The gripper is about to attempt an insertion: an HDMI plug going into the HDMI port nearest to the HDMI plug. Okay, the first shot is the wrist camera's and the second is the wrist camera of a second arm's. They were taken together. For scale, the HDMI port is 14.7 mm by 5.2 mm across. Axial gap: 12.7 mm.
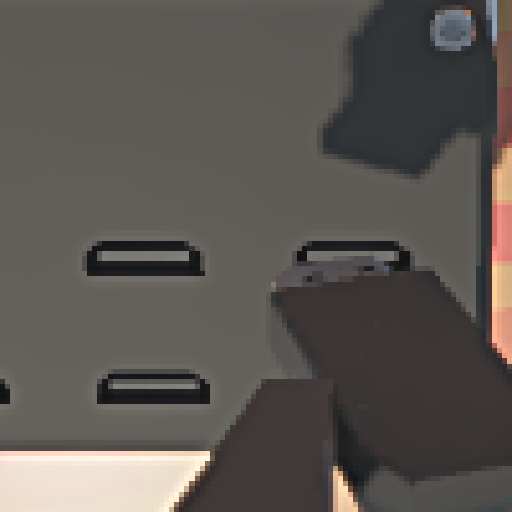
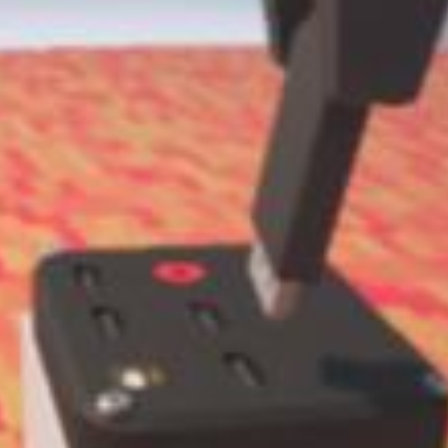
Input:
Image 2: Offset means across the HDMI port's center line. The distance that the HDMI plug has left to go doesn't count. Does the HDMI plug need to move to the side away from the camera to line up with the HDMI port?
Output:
No

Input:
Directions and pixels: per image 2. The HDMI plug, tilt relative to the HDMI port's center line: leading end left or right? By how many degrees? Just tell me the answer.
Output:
Left, 9°

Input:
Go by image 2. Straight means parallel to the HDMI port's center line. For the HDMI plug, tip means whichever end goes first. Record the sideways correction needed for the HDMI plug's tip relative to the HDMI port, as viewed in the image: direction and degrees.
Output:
Right, 9°

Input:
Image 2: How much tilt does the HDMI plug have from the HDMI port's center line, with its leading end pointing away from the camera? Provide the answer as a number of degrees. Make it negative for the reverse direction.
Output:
16

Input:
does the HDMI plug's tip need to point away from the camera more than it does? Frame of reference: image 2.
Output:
no
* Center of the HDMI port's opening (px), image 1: (352, 258)
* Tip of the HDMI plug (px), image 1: (330, 276)
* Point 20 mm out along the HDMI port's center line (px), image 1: (347, 341)
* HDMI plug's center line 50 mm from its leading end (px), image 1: (478, 494)
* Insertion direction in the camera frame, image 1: [0.00, -0.42, 0.91]
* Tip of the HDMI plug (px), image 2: (271, 293)
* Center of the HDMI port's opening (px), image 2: (245, 369)
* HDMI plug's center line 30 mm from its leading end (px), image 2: (313, 140)
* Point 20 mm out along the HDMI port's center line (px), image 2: (252, 256)
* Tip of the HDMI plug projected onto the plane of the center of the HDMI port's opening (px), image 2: (266, 363)
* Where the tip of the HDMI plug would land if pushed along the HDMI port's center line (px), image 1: (334, 227)

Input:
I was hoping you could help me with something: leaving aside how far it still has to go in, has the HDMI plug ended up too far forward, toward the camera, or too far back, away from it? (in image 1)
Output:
forward

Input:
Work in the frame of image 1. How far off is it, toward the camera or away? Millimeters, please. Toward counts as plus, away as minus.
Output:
+4.1 mm
